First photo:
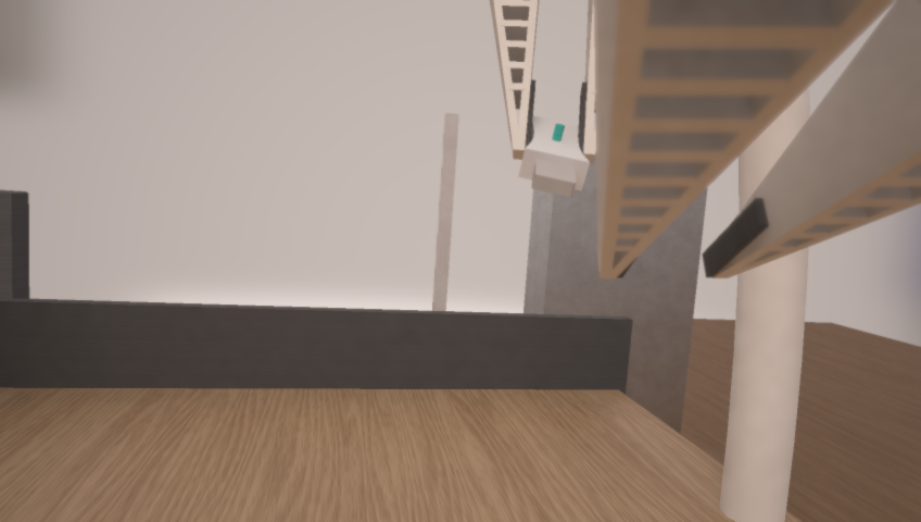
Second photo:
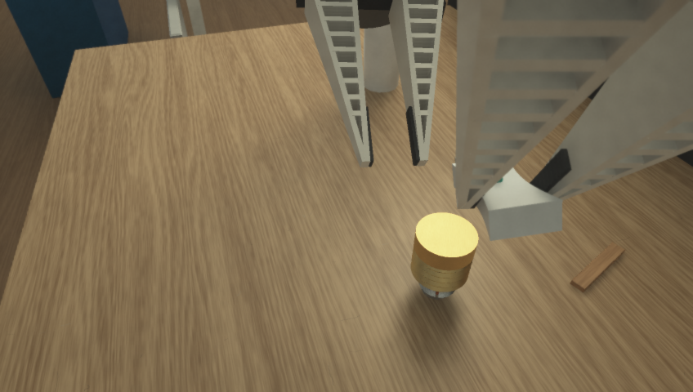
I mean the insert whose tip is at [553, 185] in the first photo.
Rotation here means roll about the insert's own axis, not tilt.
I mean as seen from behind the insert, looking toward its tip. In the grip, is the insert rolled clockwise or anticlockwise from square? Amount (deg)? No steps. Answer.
anticlockwise, 9 degrees

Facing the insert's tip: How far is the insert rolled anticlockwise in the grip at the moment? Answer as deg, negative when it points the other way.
-9

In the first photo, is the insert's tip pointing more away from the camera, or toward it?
toward

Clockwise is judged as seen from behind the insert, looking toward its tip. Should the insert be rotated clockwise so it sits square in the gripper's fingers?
yes
